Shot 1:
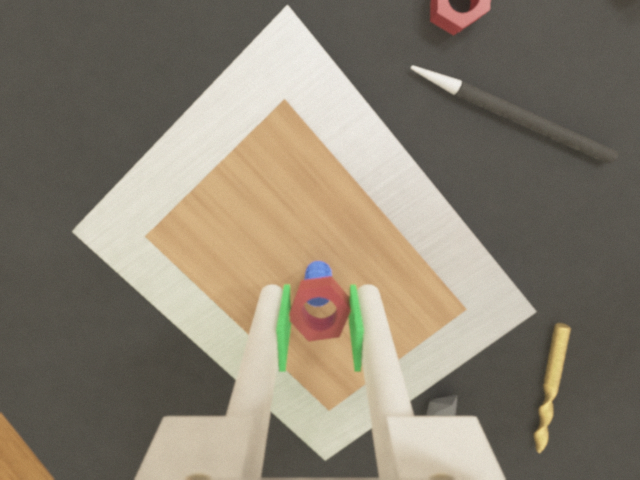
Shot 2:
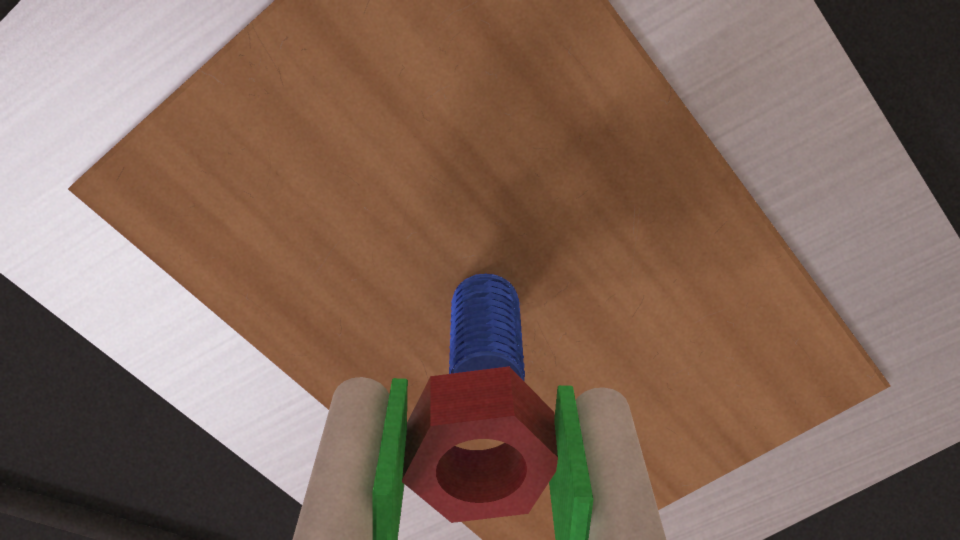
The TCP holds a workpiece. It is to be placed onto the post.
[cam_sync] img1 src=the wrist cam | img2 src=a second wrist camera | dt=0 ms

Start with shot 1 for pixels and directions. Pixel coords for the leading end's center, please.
(320, 302)
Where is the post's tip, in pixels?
(317, 293)
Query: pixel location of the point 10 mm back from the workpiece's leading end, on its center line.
(319, 314)
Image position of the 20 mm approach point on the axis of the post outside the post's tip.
(316, 318)
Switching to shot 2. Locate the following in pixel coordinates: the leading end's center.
(478, 419)
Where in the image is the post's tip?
(486, 383)
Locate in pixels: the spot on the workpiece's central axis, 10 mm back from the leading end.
(481, 470)
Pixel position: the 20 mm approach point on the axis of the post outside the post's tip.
(488, 478)
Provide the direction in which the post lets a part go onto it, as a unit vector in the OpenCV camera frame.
[-0.01, -0.53, 0.85]
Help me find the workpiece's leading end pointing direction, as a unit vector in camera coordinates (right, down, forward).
[-0.04, -0.56, 0.83]
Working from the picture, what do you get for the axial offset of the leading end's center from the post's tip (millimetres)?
8.1 mm
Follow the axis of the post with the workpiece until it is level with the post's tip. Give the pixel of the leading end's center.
(478, 384)
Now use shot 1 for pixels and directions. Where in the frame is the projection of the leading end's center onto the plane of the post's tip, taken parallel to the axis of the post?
(320, 293)
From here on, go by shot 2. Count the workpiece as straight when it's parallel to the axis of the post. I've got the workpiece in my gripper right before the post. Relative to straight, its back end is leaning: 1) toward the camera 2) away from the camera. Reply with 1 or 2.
2
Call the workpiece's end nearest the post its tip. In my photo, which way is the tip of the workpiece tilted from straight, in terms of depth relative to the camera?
Toward the camera
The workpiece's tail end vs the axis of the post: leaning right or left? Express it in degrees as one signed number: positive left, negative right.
-2.2
